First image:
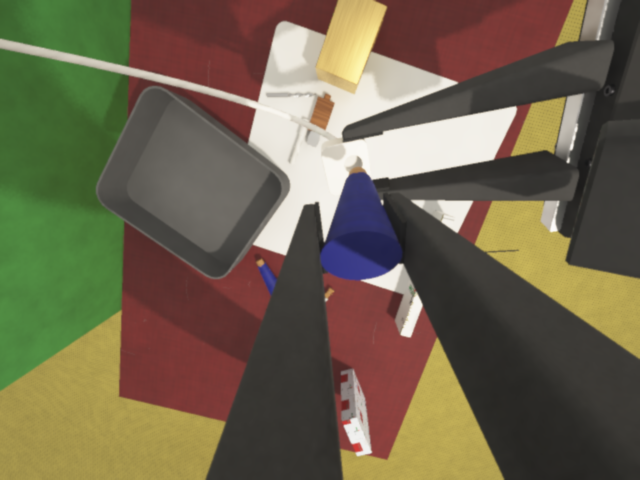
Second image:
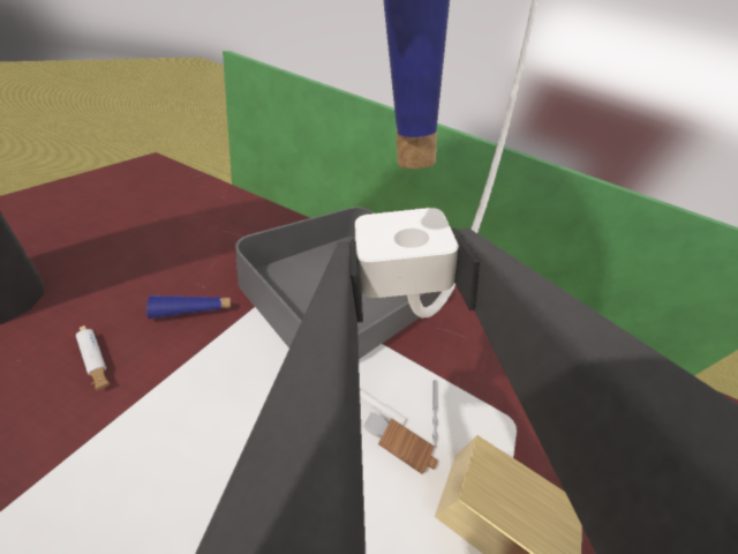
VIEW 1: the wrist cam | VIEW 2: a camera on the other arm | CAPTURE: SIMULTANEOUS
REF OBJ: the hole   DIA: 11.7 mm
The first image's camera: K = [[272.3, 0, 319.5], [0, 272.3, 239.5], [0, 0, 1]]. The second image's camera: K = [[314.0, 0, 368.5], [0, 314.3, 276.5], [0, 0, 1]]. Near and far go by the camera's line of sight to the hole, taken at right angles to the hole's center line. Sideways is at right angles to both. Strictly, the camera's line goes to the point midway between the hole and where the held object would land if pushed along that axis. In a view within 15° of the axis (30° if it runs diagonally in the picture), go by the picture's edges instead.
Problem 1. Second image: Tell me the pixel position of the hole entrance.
(411, 237)
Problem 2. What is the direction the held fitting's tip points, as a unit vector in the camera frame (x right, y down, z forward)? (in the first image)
[0.10, -0.55, 0.83]
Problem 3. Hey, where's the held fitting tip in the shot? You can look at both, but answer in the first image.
(357, 175)
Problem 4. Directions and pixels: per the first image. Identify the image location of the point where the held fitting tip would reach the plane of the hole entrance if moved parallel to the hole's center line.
(353, 162)
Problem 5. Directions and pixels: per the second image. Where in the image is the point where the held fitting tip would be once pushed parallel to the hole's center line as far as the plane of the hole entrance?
(415, 237)
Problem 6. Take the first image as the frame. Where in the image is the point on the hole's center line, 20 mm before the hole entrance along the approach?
(356, 175)
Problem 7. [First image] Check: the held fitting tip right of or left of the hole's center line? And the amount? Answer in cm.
0.05 cm right
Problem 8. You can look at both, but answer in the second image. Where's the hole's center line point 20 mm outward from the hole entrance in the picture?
(411, 179)
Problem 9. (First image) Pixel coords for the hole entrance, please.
(353, 164)
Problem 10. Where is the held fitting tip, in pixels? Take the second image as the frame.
(416, 163)
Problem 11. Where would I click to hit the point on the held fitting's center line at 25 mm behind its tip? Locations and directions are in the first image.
(358, 195)
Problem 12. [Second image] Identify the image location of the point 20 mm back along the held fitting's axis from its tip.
(416, 78)
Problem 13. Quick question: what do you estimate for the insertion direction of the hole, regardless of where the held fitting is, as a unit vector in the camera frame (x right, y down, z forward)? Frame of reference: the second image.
[0.09, 0.75, 0.65]
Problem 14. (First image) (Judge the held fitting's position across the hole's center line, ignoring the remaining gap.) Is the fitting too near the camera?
Yes
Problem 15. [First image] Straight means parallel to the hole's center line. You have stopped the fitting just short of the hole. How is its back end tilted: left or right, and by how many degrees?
Left, 5°
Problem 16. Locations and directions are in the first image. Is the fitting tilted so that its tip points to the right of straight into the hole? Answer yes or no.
yes
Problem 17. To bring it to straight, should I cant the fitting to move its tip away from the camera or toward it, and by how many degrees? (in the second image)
Tip away from the camera, 5°
